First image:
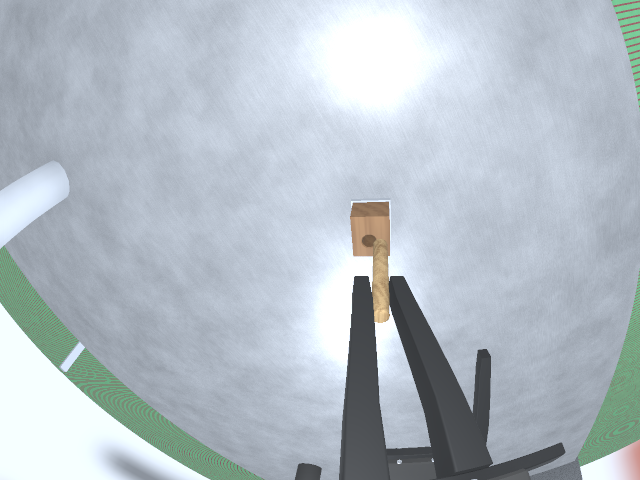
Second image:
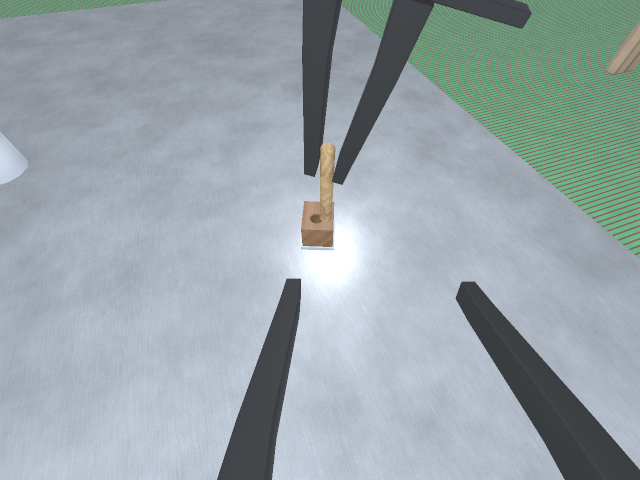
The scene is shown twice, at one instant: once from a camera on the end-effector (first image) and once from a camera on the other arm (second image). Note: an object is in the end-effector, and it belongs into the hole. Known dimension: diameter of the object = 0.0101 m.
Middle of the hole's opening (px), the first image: [369, 241]
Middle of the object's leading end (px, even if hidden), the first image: [380, 243]
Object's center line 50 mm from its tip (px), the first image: [380, 289]
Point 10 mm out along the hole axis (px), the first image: [368, 249]
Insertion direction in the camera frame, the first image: [0.17, -0.52, 0.84]
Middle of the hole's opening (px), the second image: [316, 218]
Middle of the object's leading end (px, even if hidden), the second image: [325, 218]
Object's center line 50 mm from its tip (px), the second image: [327, 173]
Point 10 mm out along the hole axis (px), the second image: [316, 210]
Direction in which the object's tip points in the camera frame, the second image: [-0.01, 0.58, 0.81]
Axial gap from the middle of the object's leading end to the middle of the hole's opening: 1 mm
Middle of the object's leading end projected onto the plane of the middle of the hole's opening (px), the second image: [325, 219]
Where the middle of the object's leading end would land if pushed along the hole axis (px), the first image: [380, 242]
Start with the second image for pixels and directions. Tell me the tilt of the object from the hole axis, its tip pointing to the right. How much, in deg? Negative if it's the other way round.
-0.9
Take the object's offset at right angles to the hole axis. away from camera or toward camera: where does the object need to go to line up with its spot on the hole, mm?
away from camera, 2 mm
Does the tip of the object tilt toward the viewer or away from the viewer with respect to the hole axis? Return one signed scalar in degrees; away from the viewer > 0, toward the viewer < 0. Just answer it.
0.1
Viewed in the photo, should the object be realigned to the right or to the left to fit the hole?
Left
